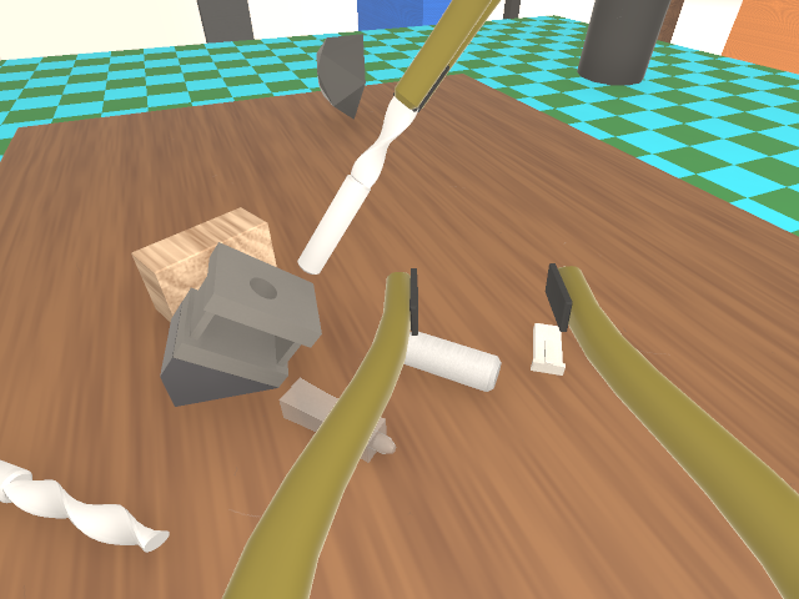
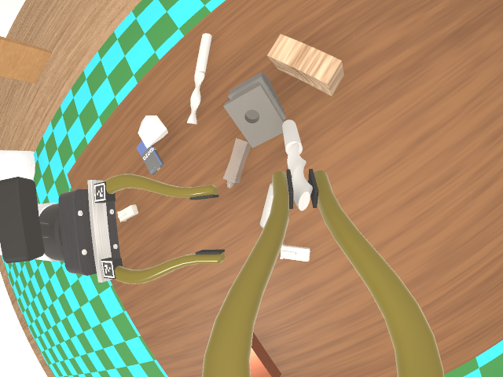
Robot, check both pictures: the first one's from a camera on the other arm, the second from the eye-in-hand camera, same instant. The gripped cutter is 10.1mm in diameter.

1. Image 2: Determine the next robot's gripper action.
Swing the gripped cutter's back end 4.8° away from the camera, pivoting on its leading end. Move the gripped cutter 27.0 mm left and 5.7 mm toward the camera. Then guide it straight in.
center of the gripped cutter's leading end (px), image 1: (307, 268)
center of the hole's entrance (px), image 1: (263, 288)
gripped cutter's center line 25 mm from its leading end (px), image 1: (337, 218)
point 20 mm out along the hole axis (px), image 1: (292, 247)
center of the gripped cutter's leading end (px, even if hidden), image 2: (289, 125)
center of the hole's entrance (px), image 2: (252, 116)
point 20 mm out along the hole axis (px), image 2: (250, 127)
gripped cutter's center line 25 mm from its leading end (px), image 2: (291, 138)
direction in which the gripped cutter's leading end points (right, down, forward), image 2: [0.05, -0.54, 0.84]
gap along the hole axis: 3.6 mm
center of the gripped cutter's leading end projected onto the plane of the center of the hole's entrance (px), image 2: (288, 123)
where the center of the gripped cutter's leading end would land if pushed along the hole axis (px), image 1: (303, 274)
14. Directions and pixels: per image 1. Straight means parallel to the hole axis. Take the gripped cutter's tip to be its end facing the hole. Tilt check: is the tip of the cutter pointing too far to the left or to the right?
right
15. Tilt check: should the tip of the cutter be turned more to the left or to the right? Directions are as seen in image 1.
left
